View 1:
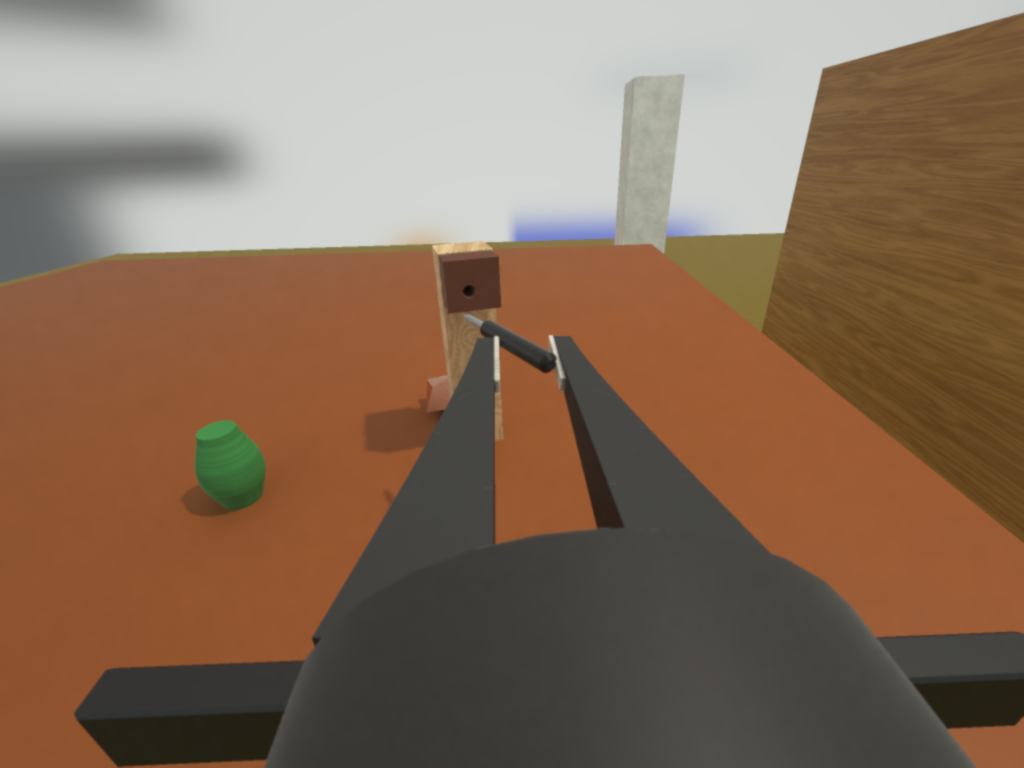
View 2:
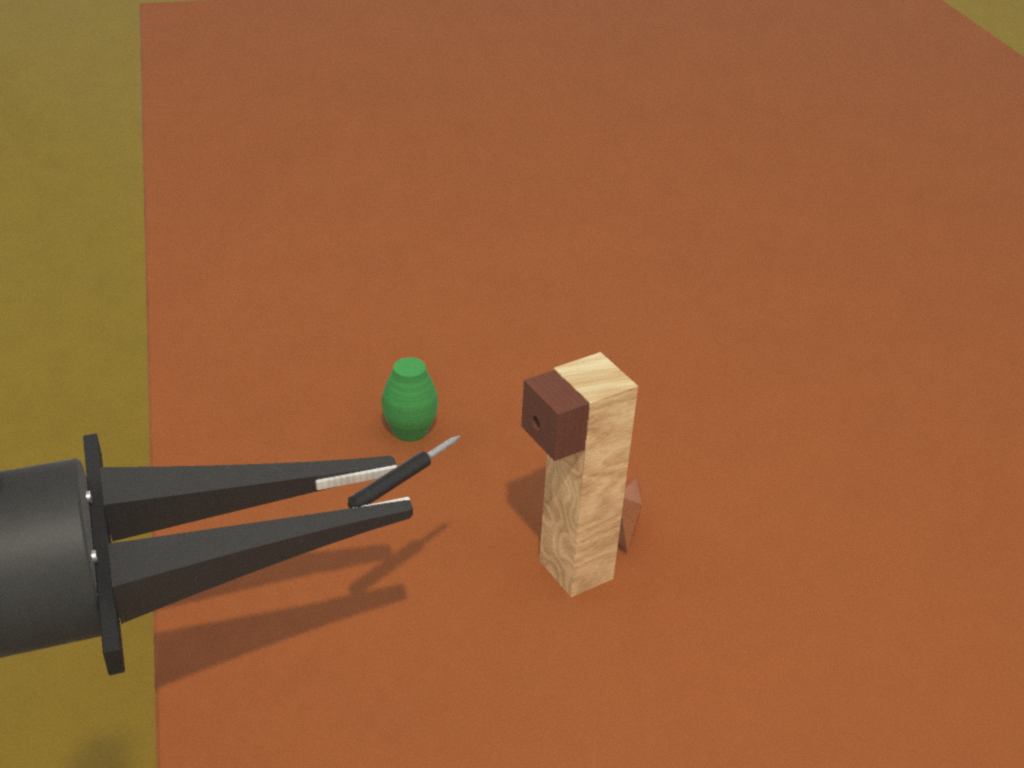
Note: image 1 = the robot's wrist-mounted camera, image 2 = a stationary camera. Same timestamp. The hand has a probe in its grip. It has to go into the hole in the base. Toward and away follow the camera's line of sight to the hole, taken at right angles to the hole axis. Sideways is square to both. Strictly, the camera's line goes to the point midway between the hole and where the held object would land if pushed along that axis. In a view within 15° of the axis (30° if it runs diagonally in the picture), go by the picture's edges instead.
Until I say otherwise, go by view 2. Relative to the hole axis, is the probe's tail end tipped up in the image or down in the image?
Down

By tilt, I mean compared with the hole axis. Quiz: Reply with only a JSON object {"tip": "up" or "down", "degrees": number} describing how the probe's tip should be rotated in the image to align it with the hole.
{"tip": "down", "degrees": 11}

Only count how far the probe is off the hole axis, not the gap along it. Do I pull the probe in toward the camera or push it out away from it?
Pull it in toward the camera, 6.5 mm.

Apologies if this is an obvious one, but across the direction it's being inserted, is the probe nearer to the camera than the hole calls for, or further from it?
further

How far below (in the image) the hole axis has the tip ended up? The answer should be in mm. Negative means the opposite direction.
-5.7

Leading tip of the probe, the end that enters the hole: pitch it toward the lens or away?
Toward the lens

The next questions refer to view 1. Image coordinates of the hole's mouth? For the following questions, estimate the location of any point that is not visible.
(469, 291)

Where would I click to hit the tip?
(463, 315)

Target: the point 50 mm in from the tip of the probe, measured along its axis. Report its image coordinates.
(525, 350)

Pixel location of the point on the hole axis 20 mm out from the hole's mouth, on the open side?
(476, 302)

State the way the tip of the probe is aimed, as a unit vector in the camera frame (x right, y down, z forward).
[-0.53, -0.36, 0.77]

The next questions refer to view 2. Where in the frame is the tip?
(460, 436)

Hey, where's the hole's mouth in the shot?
(535, 422)

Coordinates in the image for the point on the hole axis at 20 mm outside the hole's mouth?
(498, 436)

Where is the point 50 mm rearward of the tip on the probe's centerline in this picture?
(378, 488)

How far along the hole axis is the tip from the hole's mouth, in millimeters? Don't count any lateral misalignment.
34.7 mm

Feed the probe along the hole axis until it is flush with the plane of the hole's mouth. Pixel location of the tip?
(525, 413)

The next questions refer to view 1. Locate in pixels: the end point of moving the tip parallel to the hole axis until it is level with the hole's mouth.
(452, 294)
